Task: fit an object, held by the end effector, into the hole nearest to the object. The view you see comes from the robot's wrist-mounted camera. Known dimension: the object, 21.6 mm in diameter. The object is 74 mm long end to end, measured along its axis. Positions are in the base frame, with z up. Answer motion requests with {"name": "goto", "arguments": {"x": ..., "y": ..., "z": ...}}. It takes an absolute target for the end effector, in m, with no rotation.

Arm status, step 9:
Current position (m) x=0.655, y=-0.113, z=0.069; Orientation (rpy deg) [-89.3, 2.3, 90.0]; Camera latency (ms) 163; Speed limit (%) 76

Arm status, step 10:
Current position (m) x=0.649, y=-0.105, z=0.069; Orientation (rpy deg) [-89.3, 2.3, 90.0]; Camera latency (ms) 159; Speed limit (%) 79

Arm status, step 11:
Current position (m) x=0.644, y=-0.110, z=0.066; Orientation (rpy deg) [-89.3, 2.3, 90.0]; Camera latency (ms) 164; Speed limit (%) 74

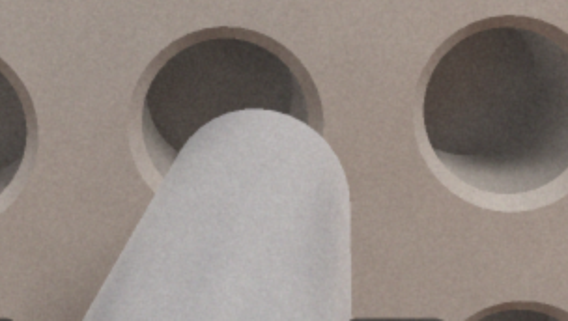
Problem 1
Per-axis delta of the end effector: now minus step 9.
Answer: x=-0.011, y=0.003, z=-0.003
